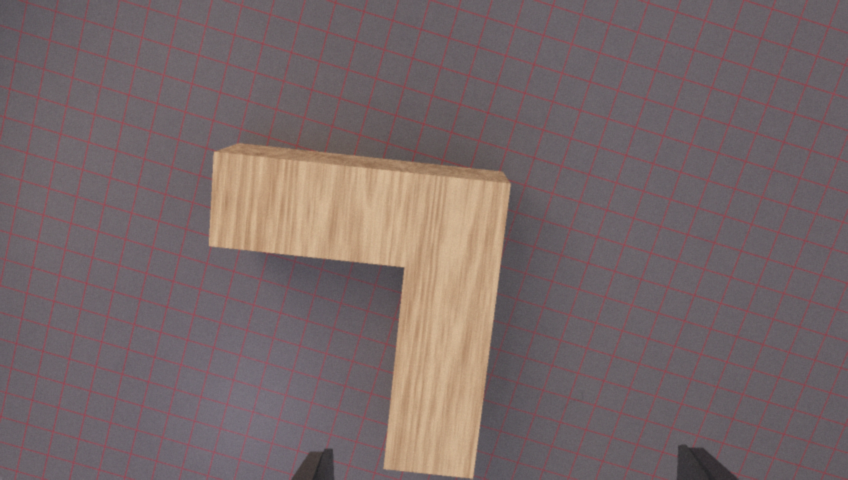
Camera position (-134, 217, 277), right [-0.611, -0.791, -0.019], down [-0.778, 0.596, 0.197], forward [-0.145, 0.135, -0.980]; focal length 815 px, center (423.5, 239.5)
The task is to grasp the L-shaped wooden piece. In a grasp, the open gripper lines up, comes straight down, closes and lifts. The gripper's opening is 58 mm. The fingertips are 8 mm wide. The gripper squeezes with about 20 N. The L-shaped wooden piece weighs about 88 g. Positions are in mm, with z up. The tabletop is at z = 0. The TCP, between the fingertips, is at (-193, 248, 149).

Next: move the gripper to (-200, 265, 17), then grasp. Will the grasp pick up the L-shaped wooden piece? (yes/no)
yes

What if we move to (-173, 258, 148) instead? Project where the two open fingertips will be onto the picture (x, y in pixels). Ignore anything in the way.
(216, 415) and (559, 411)

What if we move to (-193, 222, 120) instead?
(452, 329) and (743, 325)
